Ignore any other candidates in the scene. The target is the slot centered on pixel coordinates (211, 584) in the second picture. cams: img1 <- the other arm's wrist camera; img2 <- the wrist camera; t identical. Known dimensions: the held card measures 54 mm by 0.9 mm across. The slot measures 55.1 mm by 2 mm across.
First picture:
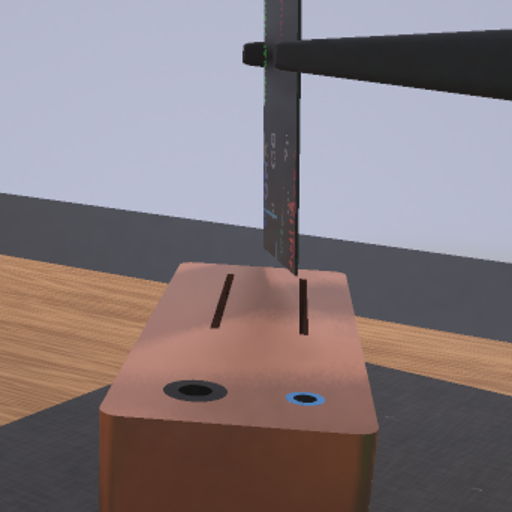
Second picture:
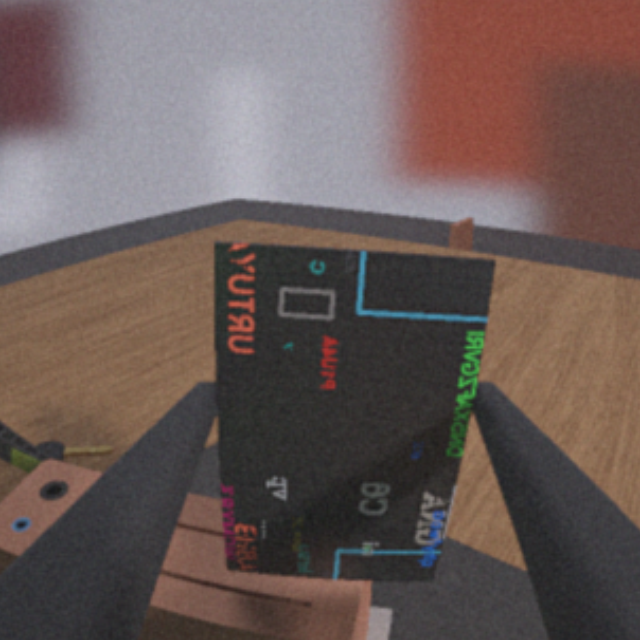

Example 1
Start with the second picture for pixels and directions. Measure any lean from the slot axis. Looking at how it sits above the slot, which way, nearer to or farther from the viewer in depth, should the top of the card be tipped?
Toward the viewer
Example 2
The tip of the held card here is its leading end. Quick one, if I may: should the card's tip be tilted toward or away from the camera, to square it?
Away
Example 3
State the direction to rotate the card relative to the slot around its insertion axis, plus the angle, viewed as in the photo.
clockwise, 10°
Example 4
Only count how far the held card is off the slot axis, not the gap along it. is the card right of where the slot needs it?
yes
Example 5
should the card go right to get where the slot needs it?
no
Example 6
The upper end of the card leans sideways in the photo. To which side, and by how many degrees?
Right, 4°
